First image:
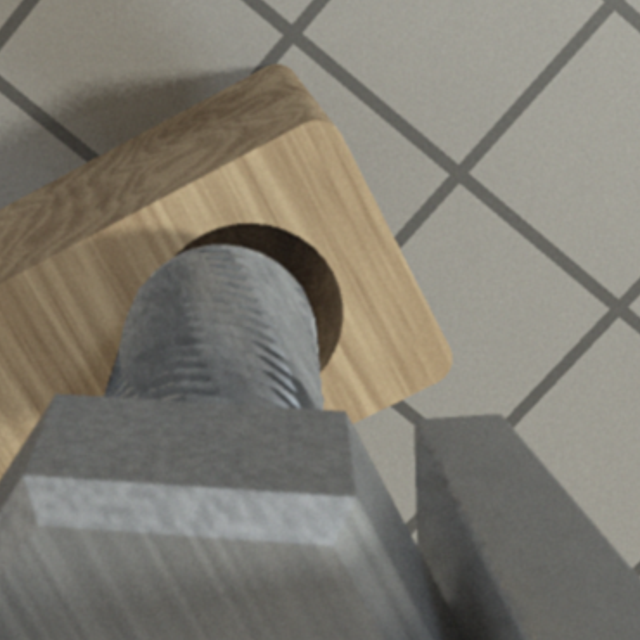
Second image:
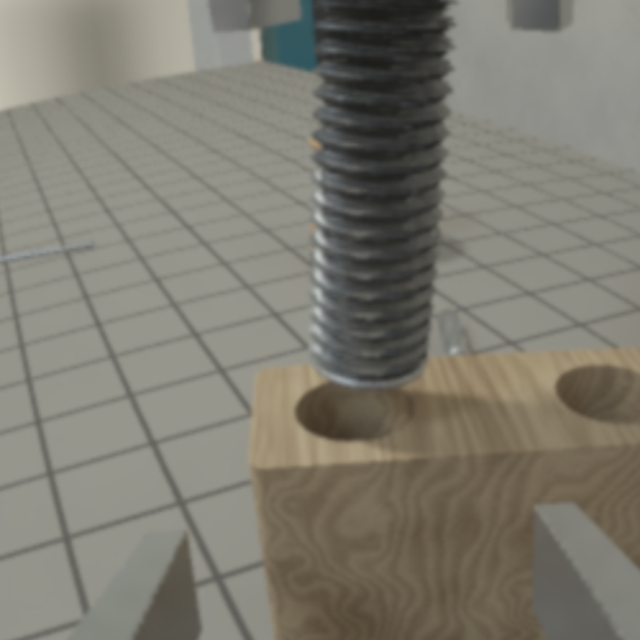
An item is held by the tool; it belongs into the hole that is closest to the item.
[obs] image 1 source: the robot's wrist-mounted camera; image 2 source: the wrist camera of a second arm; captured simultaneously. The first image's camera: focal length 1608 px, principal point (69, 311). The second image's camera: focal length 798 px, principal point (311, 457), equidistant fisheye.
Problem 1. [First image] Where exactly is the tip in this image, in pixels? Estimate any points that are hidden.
(221, 333)
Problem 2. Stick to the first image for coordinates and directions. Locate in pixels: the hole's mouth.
(247, 316)
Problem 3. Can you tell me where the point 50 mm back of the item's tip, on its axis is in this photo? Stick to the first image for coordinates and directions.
(199, 530)
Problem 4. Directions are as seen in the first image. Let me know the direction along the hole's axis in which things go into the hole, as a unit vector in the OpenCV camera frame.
[0.03, -0.27, 0.96]
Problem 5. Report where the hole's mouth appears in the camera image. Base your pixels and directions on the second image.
(354, 407)
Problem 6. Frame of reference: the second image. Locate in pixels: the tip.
(368, 361)
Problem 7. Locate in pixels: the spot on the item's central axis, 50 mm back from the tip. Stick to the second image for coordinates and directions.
(384, 53)
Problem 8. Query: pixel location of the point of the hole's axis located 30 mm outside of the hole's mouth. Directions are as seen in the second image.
(346, 245)
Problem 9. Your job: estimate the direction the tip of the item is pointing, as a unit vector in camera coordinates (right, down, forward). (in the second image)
[-0.01, 0.80, 0.61]
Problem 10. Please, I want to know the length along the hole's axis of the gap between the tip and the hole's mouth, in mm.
11 mm
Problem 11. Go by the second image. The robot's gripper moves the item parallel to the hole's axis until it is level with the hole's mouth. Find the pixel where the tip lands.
(370, 415)
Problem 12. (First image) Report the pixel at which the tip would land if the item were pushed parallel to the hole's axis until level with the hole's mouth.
(215, 305)
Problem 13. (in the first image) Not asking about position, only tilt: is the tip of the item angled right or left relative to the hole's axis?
right
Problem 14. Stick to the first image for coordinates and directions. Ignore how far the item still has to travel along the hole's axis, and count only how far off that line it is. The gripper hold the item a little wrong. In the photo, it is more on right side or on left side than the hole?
Left side
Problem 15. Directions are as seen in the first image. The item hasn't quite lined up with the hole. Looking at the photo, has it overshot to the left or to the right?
It has overshot to the left.
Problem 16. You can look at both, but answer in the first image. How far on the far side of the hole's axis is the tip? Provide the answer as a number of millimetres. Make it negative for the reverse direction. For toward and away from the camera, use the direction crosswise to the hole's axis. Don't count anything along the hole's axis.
-2
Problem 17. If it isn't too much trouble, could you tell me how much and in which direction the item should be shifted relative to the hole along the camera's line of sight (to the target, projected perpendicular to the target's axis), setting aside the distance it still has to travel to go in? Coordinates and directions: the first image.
2 mm away from the camera
